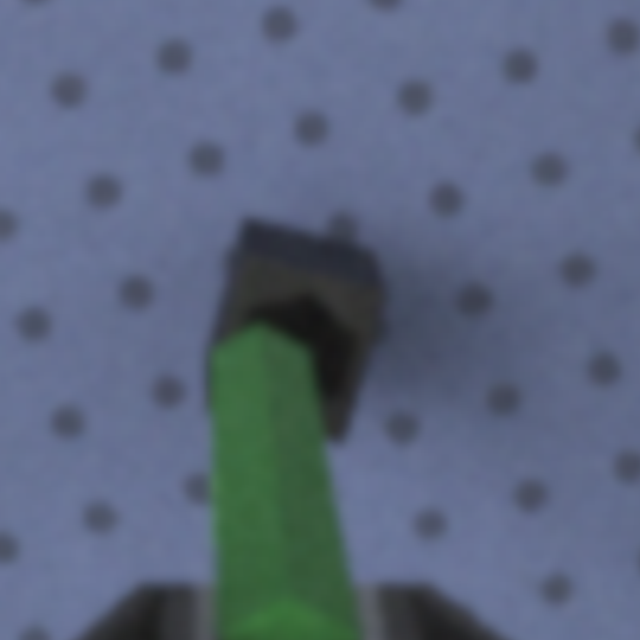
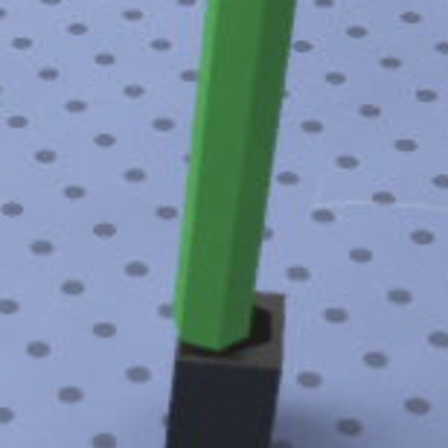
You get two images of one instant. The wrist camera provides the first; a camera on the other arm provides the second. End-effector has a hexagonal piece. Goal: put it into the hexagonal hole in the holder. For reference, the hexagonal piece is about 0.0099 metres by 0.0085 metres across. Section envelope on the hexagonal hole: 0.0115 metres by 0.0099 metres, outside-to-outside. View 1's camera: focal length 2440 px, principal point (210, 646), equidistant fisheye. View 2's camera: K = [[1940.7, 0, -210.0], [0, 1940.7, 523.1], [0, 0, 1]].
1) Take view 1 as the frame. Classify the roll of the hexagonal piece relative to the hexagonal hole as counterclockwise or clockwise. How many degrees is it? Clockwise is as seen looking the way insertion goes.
14.4° counterclockwise
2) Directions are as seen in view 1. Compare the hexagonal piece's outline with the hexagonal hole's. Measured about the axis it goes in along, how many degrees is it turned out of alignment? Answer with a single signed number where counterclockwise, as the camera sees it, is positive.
+14.4 degrees
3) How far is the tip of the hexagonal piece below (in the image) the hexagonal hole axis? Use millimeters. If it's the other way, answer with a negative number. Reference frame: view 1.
1.9
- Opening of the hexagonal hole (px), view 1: (295, 352)
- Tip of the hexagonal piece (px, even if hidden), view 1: (258, 377)
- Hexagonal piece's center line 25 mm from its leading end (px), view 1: (266, 451)
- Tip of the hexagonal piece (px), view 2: (209, 327)
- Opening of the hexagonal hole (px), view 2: (231, 324)
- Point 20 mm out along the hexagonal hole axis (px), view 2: (249, 194)
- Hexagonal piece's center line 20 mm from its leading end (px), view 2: (226, 194)
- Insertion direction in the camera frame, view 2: [0.06, 0.69, 0.72]
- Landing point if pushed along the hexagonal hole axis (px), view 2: (208, 335)
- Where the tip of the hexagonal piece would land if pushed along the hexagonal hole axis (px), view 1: (258, 373)
